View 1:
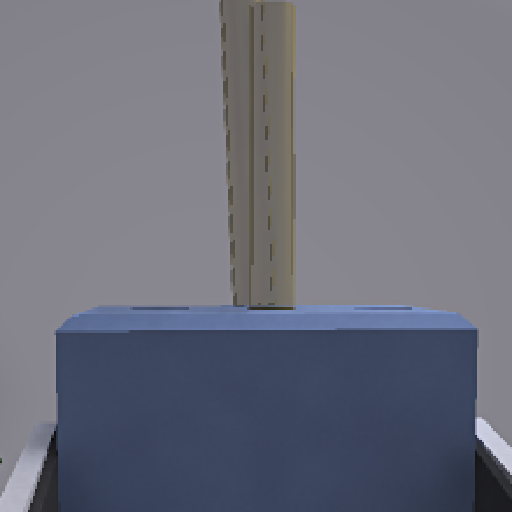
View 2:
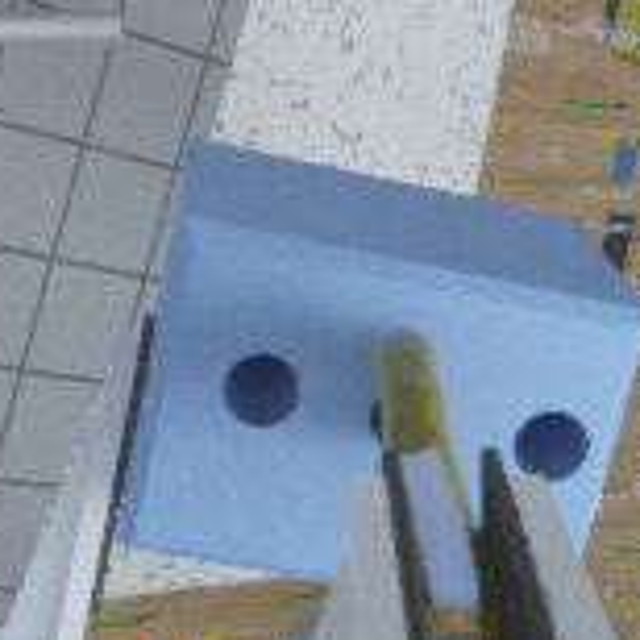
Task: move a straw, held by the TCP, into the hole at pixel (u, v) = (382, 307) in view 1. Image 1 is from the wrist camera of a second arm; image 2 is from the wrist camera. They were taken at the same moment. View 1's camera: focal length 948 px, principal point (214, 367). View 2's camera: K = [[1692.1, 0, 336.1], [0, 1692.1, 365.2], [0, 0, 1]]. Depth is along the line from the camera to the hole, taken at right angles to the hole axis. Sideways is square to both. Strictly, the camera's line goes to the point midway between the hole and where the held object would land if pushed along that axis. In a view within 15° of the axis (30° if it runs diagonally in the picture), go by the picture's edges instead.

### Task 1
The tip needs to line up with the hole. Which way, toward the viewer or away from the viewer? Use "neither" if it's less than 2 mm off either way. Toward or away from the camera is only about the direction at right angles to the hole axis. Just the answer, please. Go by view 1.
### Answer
Toward

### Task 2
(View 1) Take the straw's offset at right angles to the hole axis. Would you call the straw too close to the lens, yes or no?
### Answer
No

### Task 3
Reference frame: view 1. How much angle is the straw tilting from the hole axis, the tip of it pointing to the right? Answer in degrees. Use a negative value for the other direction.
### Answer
2

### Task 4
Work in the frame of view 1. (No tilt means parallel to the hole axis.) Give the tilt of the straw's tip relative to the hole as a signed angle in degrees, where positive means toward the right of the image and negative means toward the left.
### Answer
+2°
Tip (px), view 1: (254, 304)
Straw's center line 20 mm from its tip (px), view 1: (249, 185)
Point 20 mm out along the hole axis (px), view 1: (384, 183)
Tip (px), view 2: (404, 357)
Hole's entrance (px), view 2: (551, 446)
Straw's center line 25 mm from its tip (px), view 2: (417, 430)
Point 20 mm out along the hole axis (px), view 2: (583, 510)
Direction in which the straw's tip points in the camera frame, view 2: [-0.02, -0.31, 0.95]
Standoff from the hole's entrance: 0 mm
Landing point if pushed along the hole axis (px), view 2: (404, 356)
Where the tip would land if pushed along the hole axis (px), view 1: (254, 306)
